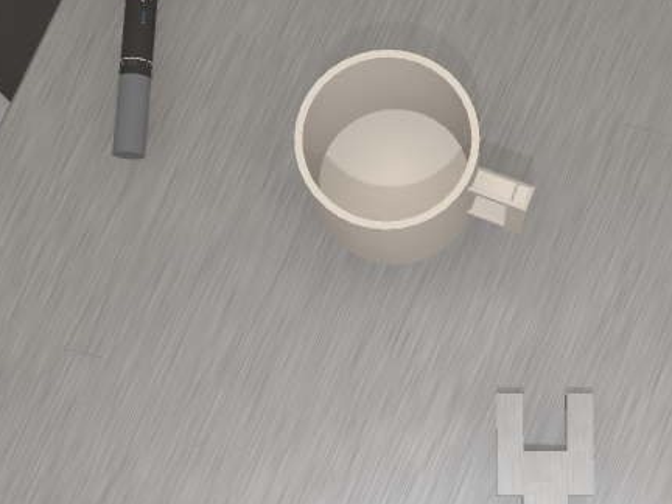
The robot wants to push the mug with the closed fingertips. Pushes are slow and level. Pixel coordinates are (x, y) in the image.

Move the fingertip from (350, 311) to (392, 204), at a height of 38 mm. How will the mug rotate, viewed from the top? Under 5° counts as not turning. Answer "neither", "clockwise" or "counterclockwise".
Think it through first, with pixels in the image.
In the image, it goes mostly up.
The center of mass is at (403, 170).
The push's line passes through the center of mass.
Pushing up, through the center of mass, slides it with almost no turn.
Answer: neither
